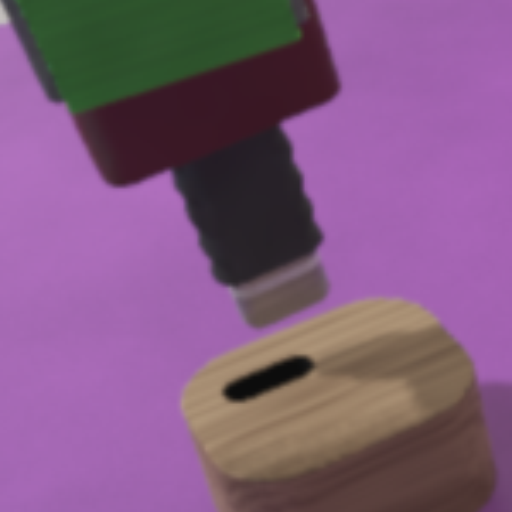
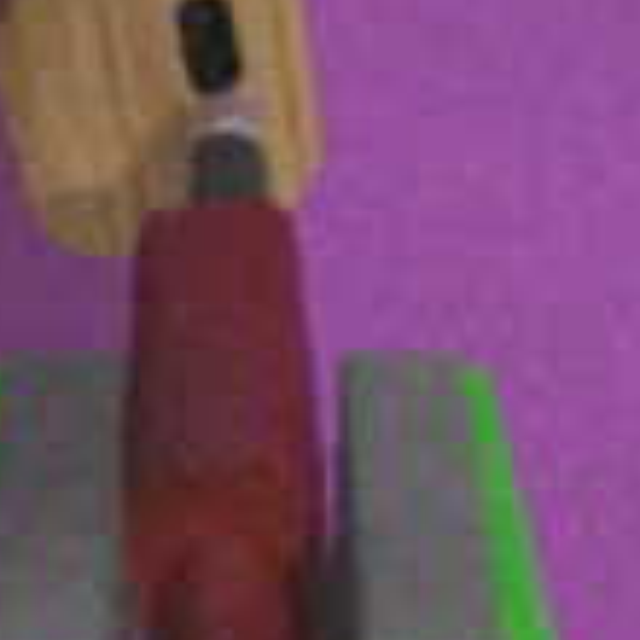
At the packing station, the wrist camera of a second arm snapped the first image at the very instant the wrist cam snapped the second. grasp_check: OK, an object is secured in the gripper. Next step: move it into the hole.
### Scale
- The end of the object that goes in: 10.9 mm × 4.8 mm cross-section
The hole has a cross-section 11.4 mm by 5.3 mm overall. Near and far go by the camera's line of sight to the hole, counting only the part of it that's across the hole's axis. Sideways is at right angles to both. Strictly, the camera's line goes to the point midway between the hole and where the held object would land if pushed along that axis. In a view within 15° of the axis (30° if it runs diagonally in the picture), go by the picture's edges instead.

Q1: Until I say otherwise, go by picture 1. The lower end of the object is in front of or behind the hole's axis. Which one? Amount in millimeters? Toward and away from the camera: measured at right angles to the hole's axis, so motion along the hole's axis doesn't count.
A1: behind, 0.7 mm
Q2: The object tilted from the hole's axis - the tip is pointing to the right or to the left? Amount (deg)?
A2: right, 4°
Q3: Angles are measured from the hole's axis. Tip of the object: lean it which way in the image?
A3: Left
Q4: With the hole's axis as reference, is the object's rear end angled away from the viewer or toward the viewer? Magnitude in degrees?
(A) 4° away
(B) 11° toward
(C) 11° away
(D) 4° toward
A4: B
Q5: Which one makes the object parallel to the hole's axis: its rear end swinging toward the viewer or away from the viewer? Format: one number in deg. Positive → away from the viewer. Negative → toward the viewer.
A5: 11
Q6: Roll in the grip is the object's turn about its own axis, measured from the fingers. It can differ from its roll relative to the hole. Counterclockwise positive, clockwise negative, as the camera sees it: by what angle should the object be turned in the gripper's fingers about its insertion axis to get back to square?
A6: -7°
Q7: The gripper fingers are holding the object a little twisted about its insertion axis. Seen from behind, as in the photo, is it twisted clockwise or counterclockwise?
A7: Counterclockwise
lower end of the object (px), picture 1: (286, 303)
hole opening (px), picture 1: (269, 378)
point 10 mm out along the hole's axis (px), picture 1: (248, 311)
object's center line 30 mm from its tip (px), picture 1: (211, 108)
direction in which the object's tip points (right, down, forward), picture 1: [0.09, 0.68, 0.73]
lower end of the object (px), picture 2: (233, 144)
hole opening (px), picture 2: (208, 44)
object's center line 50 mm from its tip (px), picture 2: (233, 548)
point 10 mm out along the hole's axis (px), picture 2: (229, 107)
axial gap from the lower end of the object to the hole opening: 9.2 mm
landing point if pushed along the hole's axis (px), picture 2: (214, 85)
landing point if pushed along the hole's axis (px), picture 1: (304, 365)
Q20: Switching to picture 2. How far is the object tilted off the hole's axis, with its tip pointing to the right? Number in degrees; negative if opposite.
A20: 9
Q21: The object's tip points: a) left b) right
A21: b
